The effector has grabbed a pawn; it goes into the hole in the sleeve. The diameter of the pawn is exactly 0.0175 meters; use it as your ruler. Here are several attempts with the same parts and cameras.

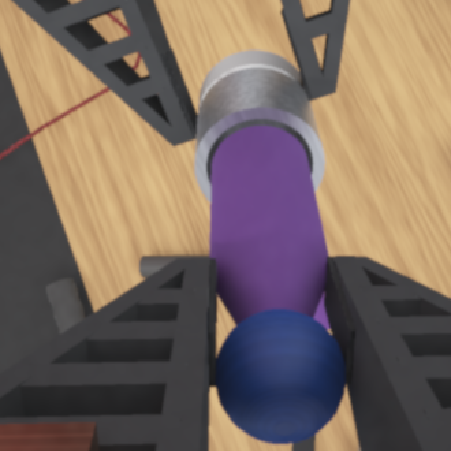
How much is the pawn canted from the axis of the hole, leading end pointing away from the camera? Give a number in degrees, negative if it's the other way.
0
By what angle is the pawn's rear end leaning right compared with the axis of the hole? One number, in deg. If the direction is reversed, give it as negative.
0
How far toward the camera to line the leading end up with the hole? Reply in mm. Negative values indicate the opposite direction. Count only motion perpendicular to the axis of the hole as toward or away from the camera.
0.0

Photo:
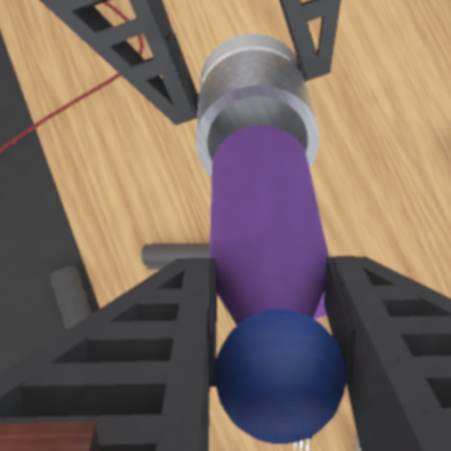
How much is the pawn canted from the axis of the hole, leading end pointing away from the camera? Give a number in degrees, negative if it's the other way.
0
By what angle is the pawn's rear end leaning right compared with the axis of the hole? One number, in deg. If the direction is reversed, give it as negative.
0
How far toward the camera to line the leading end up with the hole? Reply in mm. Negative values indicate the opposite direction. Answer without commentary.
0.4

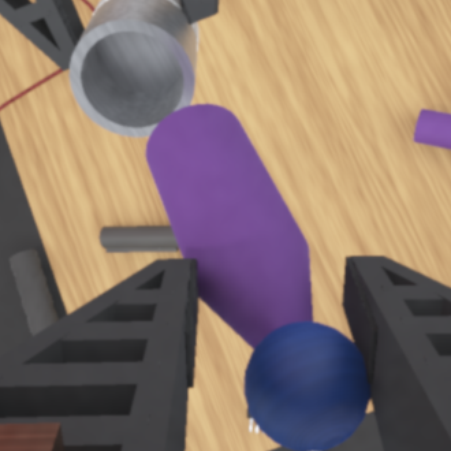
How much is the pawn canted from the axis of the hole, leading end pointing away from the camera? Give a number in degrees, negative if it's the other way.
-7
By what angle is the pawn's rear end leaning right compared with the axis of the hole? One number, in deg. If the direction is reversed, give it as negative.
20
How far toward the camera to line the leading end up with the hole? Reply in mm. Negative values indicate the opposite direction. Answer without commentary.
1.5

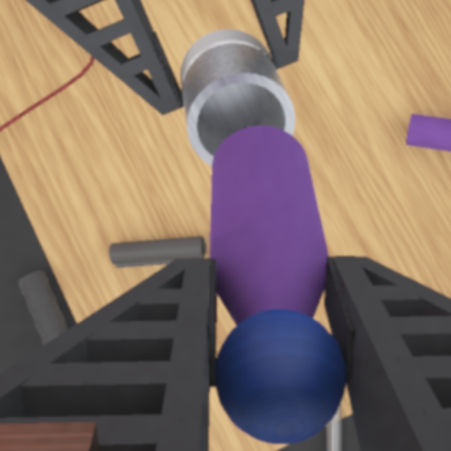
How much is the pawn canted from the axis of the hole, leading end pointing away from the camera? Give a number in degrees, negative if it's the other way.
2
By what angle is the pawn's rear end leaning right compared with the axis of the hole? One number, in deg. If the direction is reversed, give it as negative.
-6
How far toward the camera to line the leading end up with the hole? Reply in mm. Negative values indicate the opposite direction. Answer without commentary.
-3.9

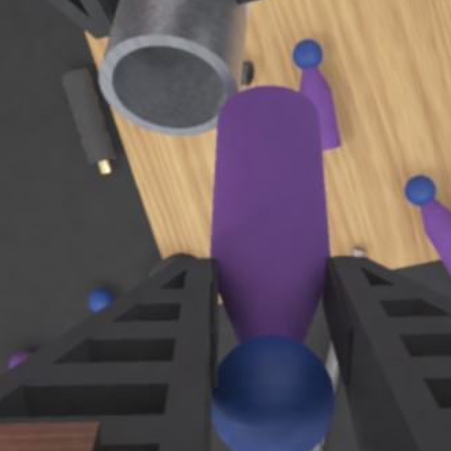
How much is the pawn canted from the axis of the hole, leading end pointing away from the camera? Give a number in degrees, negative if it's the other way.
5
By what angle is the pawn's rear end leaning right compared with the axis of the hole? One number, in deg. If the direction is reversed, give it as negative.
4
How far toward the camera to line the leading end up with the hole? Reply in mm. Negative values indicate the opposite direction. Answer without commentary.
1.3

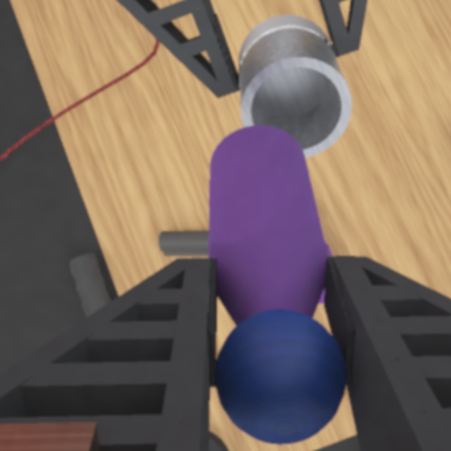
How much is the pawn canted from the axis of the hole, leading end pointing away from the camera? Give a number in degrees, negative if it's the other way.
0
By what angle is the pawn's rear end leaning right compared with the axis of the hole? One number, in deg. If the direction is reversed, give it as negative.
0
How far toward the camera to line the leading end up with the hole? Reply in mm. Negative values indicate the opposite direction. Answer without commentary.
-2.2

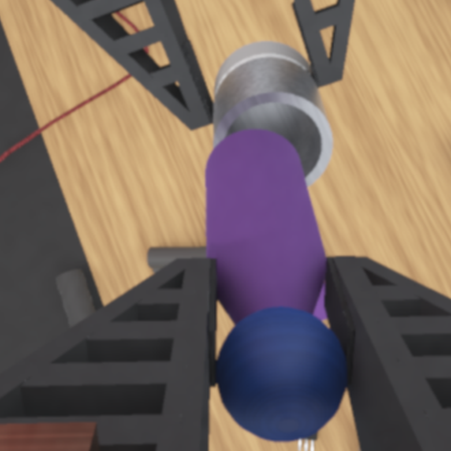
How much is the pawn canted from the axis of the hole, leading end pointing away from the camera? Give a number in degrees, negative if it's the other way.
1
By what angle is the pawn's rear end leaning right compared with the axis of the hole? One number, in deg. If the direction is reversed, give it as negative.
2
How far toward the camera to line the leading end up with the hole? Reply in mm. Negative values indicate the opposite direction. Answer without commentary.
-1.7

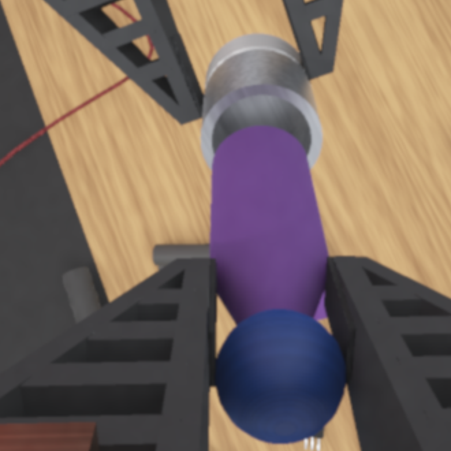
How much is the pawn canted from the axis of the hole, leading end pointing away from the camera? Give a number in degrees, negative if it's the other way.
0
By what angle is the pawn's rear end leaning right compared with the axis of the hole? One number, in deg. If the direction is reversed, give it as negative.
1
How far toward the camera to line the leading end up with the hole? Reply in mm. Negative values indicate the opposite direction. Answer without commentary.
-0.1
